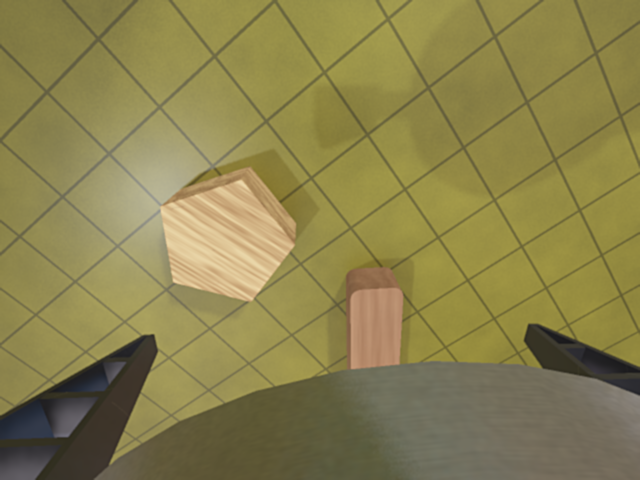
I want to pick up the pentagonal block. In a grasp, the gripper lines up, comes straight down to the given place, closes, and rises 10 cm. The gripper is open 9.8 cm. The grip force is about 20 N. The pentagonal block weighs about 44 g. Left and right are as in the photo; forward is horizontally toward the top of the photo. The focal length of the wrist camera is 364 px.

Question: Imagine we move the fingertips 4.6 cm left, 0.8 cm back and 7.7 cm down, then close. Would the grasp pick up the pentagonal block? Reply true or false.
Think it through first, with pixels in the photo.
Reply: Open fingertips: (118, 250) and (332, 246)
Their height above the table: 3.2 cm
Way in: clear.
Between the pads: nothing. They close 0.3 cm short of it.
Answer: false

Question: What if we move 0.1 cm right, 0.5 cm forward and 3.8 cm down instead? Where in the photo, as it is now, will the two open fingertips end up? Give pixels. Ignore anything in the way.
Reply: (197, 260) and (473, 254)

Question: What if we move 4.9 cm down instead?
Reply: (203, 258) and (455, 253)
